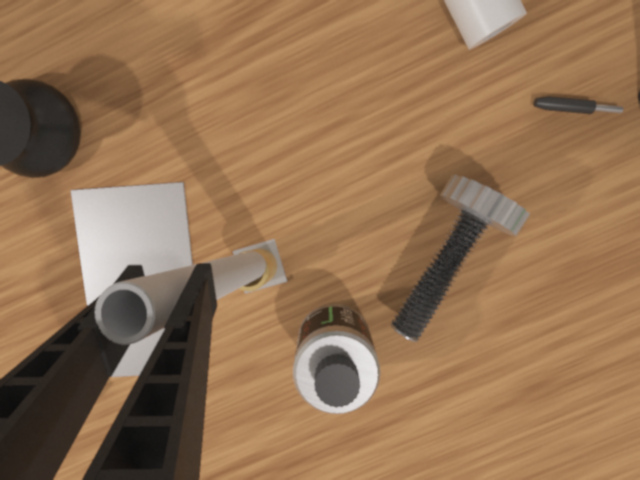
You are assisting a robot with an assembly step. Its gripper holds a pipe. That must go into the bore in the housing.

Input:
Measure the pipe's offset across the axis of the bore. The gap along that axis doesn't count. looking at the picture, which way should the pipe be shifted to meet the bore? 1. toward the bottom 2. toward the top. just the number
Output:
1
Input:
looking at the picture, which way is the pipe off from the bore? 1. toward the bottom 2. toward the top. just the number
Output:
2
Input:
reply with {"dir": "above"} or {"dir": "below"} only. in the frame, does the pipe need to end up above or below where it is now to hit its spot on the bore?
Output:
{"dir": "below"}
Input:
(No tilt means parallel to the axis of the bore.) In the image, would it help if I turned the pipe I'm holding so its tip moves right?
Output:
No
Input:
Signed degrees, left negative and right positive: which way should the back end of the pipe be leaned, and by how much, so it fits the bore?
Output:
+2°
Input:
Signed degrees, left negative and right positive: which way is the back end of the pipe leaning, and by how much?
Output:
-2°
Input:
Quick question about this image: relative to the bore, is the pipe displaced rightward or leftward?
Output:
It's displaced rightward.
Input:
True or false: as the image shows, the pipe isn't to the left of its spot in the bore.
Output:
True
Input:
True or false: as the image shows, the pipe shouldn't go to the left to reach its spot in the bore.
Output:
False
